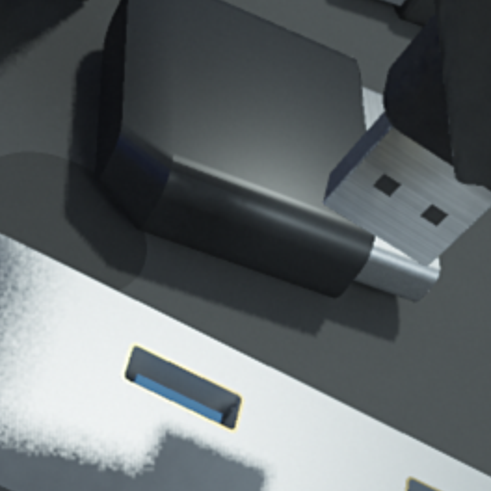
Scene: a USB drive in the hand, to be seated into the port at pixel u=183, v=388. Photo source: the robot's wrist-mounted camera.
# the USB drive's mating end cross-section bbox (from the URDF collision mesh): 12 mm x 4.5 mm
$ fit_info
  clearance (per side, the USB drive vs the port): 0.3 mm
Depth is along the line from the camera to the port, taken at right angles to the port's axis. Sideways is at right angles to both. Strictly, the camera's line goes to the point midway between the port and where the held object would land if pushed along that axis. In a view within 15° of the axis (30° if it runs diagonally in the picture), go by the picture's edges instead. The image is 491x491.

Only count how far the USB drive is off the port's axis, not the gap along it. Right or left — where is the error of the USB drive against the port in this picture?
Right
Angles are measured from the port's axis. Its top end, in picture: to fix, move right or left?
left
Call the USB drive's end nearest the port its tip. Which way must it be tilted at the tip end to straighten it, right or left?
right
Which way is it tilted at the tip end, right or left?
left
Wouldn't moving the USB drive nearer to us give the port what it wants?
Yes
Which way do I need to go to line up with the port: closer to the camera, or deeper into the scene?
Closer to the camera.
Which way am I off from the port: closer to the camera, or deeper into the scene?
Deeper into the scene.
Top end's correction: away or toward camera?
away
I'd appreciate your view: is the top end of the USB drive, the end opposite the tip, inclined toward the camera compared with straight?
Yes
